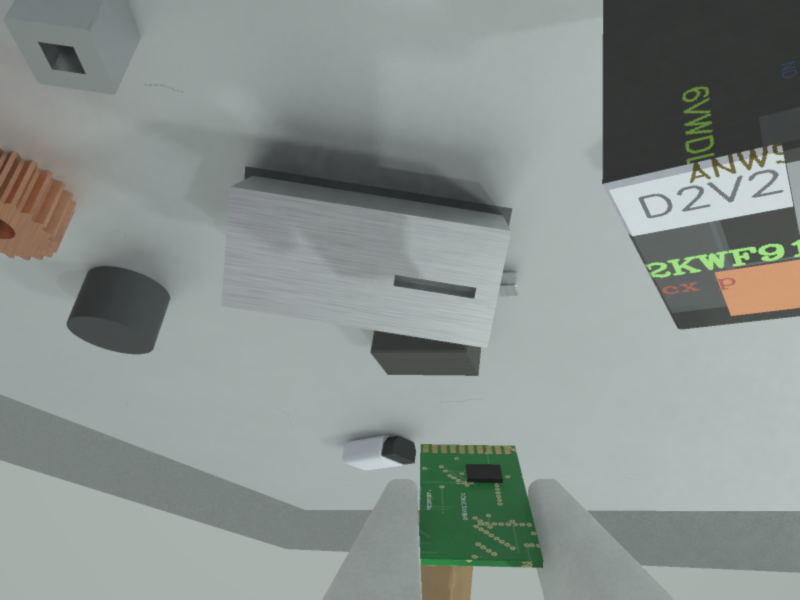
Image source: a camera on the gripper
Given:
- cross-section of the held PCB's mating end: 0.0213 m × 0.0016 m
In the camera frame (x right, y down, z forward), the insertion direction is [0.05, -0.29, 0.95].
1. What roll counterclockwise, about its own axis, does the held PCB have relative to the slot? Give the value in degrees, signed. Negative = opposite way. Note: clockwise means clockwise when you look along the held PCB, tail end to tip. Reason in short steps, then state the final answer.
Across its tip, its midline runs from (420, 446) to (514, 448)
Matched to the slot, that would run from (420, 440) to (513, 454)
So it's rolled about 9° counterclockwise
Answer: +9
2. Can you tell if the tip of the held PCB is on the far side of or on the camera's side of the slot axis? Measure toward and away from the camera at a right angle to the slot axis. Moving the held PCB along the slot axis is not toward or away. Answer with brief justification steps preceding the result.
Tip at (467, 447), slot at (434, 286)
Gap along the axis ≈ 45.0 mm
Pushed straight in, it lands at (460, 369)
Its miss has a component of 83.8 px away from the camera
Scale that way ≈ 3.33 px/mm
Offset = 83.8 / 3.33 = 25.2 mm
Answer: far side
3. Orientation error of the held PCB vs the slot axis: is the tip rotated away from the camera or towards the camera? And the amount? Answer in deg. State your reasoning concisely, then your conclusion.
If it were straight, the held PCB would be seen about 29° from end-on
It's seen about 30° from end-on
Its tail end leans 30 - 29 = 1° away from the camera, so its tip points towards the camera
Answer: 1° towards
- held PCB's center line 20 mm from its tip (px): (473, 498)
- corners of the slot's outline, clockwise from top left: (394, 274), (476, 287), (474, 298), (393, 285)
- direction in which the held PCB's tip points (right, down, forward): [0.04, -0.30, 0.95]
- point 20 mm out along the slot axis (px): (434, 308)
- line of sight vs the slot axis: 16°
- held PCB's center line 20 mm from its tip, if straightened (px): (471, 498)
